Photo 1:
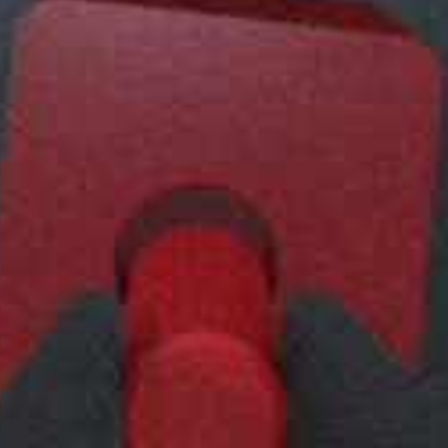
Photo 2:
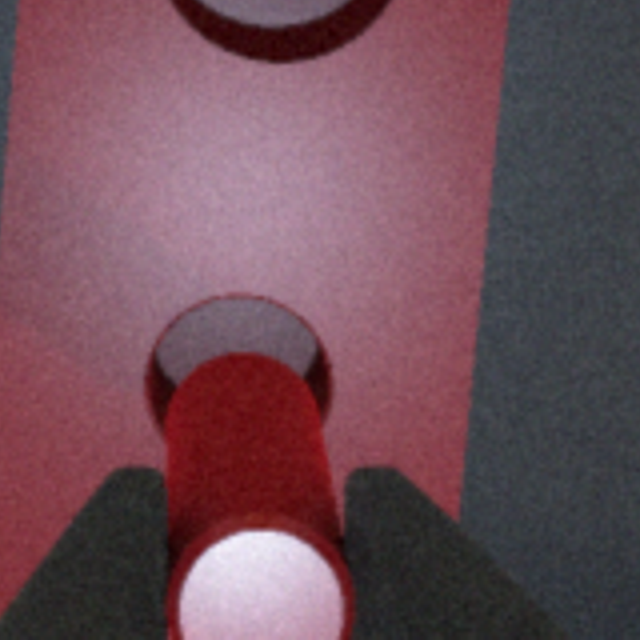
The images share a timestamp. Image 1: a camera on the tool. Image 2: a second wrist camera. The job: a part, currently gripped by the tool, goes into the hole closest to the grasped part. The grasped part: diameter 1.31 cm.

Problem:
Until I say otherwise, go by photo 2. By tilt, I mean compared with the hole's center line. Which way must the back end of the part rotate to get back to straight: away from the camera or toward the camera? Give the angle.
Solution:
Away from the camera, 2°
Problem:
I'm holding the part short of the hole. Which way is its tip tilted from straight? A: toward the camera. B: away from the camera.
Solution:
B
